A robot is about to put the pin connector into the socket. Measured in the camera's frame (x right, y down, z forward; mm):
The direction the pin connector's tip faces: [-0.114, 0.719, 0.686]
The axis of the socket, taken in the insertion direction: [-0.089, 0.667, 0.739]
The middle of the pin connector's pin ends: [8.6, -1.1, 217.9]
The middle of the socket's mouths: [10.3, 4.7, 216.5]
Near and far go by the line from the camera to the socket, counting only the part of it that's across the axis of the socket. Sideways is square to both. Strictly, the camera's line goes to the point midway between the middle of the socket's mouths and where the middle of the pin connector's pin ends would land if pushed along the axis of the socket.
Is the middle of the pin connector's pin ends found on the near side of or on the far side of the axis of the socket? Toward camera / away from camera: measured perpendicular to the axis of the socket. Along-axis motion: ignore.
Far side
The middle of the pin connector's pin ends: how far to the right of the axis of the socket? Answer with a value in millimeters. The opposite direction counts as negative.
-3
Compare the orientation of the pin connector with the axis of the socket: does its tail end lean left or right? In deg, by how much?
0.8 degrees right
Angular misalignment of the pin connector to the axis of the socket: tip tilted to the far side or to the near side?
Near side
